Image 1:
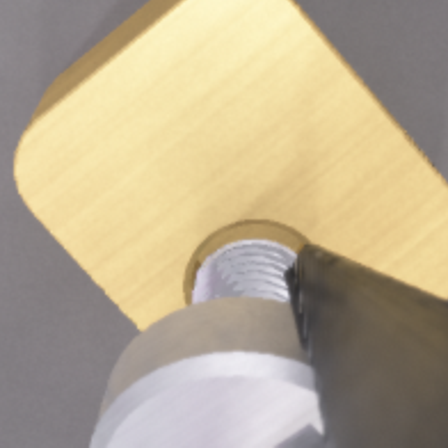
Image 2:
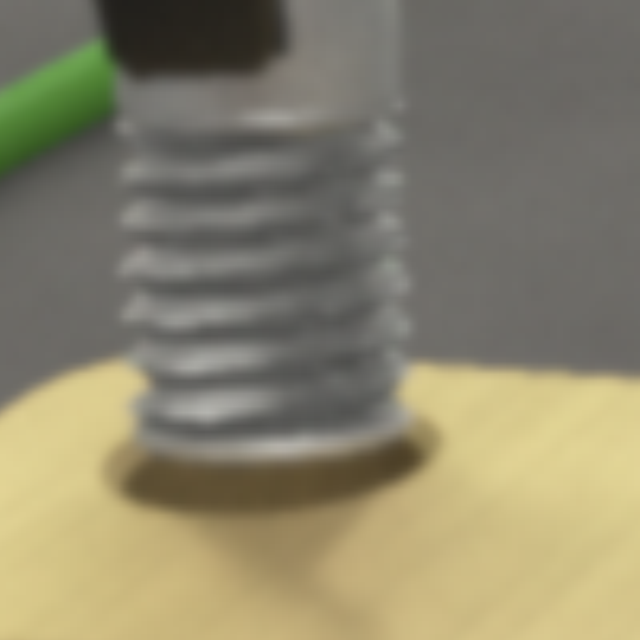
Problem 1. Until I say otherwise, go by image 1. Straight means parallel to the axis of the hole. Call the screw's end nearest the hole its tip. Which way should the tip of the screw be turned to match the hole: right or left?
Left
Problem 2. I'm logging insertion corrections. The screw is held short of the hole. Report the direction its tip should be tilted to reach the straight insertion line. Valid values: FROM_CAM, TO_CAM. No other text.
FROM_CAM
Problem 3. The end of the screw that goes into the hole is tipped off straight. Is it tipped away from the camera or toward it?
toward
